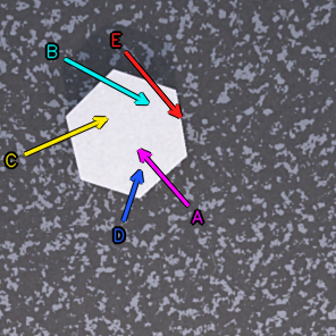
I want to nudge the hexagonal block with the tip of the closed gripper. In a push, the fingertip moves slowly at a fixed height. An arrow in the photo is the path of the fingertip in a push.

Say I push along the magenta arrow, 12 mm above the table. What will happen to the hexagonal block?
It slides along with almost no turn.
